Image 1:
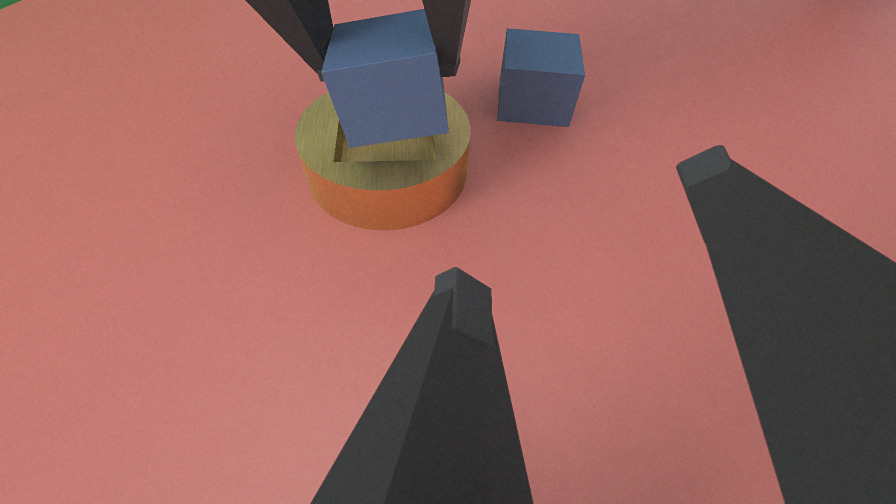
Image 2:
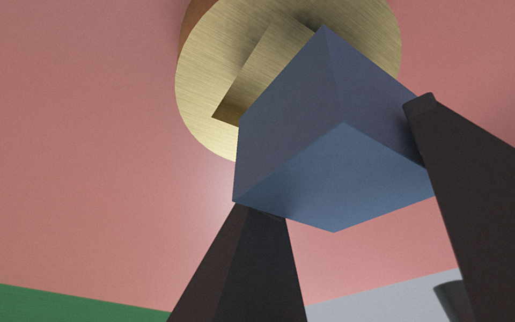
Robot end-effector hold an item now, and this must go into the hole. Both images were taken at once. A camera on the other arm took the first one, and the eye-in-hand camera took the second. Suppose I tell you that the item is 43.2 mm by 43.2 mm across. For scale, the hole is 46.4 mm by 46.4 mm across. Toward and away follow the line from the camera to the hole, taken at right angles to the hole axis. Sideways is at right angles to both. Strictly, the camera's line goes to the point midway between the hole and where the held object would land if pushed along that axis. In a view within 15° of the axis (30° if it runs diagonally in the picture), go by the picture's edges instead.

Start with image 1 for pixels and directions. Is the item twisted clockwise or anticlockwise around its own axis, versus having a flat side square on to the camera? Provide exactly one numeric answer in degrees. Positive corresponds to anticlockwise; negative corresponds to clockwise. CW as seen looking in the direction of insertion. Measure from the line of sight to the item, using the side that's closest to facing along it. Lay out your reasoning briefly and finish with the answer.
Across its leading end, its midline runs from (353, 120) to (446, 105)
Square to the camera, that would run from (353, 124) to (445, 102)
So it's rolled about 8° clockwise
=> -8
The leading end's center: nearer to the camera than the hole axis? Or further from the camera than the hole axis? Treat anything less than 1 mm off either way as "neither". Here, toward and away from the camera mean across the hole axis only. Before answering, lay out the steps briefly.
Image 1: leading end at (399, 113), hole at (385, 128)
Image 2: leading end at (323, 107), hole at (291, 96)
Let g be the gap along the axis, d the offset away from image 1's camera, and s the offset to the right in image 1
s ≈ 7.2 mm
In image 1 it looks 6.2 mm out along the axis: 0.79 g + 0.62 d - 0.01 s = 6.2
In image 2 it looks 7.6 mm out along the axis: 0.64 g - 0.59 d - 0.49 s = 7.6
Solving: g = 12.3 mm, d = -5.5 mm
=> nearer
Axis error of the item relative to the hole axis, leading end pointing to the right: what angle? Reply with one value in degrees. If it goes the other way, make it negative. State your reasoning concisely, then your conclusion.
Leading end at (399, 113)
30 mm back along its center line: (383, 48)
If it were straight, that would be at (394, 50)
The difference has a component of 11.4 px to the left
At about 2.48 px/mm, that's 11.4 / 2.48 = 4.6 mm
Its tail end leans asin(4.6 / 30) = 9° that way, so its leading end points to the right
=> 9
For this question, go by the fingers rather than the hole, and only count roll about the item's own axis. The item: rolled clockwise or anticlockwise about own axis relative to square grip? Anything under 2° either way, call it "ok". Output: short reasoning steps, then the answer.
Across its leading end, its midline runs from (353, 120) to (446, 105)
Square in the fingers, that would run from (356, 114) to (445, 112)
So it's rolled about 14° anticlockwise
=> anticlockwise
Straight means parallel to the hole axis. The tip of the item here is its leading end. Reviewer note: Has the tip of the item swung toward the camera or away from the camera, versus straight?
The tip has swung 6° toward the camera.
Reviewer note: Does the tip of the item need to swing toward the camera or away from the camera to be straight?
The tip needs to swing 6° away from the camera.
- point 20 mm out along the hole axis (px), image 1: (381, 92)
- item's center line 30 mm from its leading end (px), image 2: (334, 181)
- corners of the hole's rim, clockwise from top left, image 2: (279, 8), (376, 74), (298, 150), (210, 117)
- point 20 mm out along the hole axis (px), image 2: (304, 132)
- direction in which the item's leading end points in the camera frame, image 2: [0.03, -0.82, 0.57]
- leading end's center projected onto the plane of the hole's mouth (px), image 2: (314, 87)
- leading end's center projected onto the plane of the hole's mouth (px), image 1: (401, 134)
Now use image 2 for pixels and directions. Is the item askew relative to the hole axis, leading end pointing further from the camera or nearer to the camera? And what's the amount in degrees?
nearer, 1°
